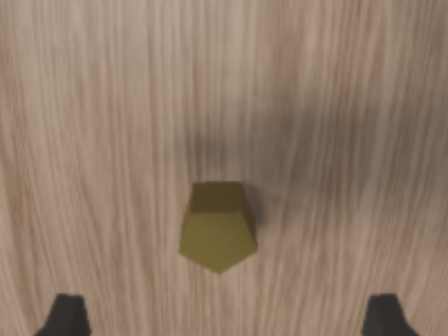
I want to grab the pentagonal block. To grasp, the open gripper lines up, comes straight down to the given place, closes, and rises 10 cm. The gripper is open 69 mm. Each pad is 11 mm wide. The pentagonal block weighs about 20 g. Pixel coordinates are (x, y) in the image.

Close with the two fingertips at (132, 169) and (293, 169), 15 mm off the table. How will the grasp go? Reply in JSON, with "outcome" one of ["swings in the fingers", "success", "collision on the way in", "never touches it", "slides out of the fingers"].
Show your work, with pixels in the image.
Way in: clear.
Between the pads: nothing. They close 8 mm to the side of it.
Answer: {"outcome": "never touches it"}
